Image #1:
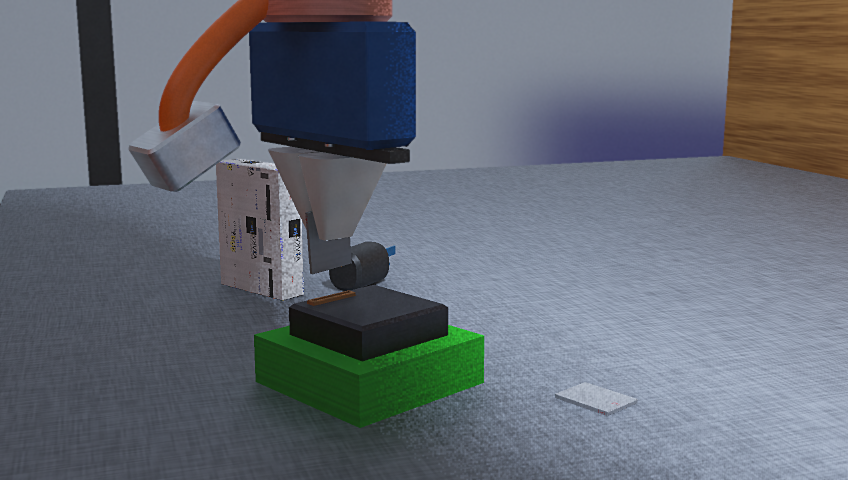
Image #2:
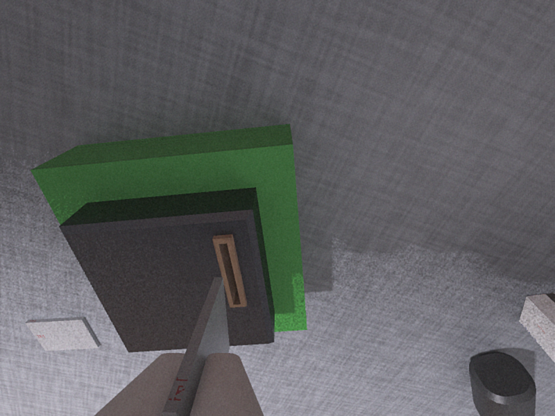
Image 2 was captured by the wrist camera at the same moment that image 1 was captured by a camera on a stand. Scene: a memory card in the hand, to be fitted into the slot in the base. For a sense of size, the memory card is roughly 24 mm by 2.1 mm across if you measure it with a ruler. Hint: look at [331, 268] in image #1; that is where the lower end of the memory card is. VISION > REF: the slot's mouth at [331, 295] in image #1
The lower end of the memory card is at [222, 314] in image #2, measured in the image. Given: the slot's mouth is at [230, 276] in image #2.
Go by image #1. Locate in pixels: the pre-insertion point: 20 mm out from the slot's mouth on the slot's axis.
[330, 257]

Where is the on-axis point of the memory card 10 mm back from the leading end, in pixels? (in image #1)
[329, 249]

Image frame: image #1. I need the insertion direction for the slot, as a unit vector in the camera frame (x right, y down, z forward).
[0.00, 0.98, 0.21]

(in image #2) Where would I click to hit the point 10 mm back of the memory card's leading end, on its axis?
[213, 346]

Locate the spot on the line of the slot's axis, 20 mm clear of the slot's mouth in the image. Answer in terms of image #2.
[218, 332]

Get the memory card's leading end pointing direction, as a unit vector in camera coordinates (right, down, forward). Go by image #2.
[0.05, -0.41, 0.91]

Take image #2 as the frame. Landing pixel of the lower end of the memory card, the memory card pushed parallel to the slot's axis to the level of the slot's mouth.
[230, 276]

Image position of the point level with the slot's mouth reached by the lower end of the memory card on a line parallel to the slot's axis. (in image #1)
[331, 295]

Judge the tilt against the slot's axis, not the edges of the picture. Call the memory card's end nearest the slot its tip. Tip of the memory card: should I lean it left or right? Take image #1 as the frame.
Left.

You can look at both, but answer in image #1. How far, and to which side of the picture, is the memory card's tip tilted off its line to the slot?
3° to the right

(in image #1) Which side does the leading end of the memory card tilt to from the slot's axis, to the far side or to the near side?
far side

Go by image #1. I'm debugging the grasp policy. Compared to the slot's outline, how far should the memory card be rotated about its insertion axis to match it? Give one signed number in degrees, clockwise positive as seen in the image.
-6°

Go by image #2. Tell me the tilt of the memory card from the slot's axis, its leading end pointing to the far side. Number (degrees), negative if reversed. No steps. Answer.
4
